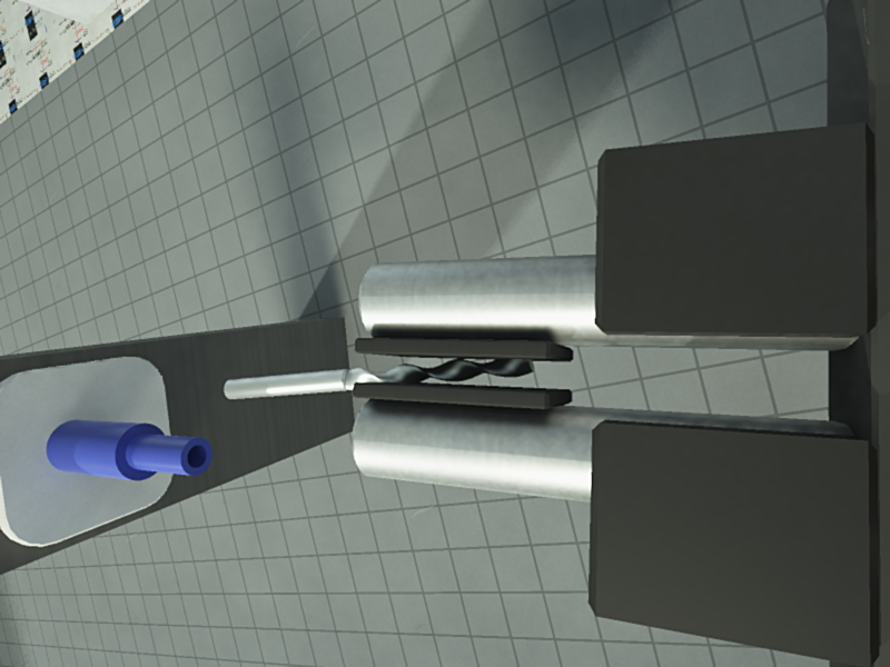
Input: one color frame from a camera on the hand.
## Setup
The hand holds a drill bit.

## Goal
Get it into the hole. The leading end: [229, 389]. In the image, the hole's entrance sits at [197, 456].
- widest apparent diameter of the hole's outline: 24 px
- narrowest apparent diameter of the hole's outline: 19 px
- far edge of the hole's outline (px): [206, 456]
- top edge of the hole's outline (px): [198, 445]
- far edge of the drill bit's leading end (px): [236, 390]
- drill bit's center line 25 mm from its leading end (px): [346, 379]
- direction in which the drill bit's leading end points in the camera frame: [-0.92, 0.10, 0.37]
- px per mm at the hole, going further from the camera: 4.9
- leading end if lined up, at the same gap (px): [202, 456]
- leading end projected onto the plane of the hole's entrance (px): [224, 389]

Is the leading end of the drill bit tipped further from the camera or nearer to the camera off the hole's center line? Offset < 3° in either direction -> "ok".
nearer

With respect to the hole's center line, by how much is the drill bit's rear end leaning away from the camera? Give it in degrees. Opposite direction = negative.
6

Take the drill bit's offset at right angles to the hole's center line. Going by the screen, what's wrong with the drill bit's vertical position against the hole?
It's high

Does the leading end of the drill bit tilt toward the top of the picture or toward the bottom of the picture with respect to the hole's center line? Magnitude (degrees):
5° down

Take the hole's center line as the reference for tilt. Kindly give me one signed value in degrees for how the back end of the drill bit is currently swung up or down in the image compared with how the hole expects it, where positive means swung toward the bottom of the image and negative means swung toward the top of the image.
-5°

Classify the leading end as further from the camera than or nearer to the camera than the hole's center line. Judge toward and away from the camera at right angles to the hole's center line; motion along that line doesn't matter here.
further

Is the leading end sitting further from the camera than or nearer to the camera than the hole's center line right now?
further
